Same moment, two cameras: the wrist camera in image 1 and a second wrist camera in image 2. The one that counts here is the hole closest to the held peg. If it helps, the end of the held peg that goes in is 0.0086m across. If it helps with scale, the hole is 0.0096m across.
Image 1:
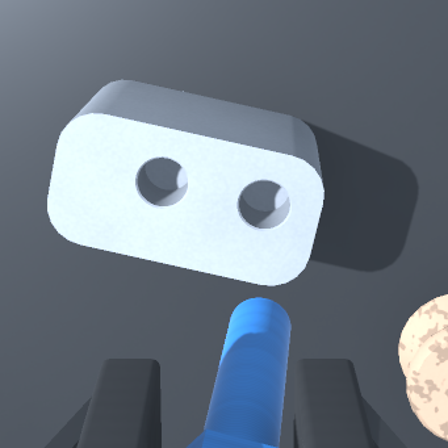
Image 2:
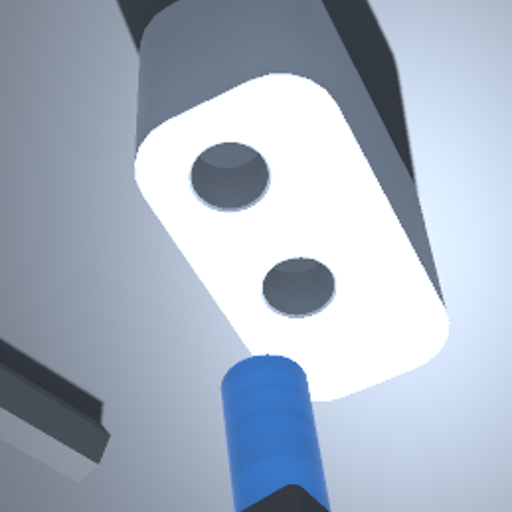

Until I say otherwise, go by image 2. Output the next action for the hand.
Tilt the held peg's back end 3° left and 2° towards the camera, pivoting on its leading end. Move the held peg 2 mm left and 2 mm away from the camera. Then push it straight in.
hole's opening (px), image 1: [264, 205]
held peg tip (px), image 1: [260, 325]
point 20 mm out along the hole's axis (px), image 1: [262, 248]
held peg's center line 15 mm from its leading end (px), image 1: [250, 386]
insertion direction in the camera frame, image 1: [0.05, -0.21, 0.98]
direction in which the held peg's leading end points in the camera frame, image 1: [0.11, -0.22, 0.97]
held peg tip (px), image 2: [264, 386]
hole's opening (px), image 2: [229, 177]
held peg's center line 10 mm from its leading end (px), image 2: [275, 461]
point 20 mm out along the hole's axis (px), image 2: [235, 276]
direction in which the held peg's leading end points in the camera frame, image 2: [-0.09, -0.71, 0.70]
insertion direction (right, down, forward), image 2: [-0.04, -0.68, 0.73]
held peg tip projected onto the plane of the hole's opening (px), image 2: [247, 163]
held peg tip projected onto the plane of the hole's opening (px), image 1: [264, 220]

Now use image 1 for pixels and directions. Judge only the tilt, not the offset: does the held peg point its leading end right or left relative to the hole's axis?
right

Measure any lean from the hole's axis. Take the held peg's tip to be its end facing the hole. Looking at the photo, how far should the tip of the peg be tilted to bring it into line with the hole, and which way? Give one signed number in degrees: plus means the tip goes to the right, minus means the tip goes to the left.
-4°
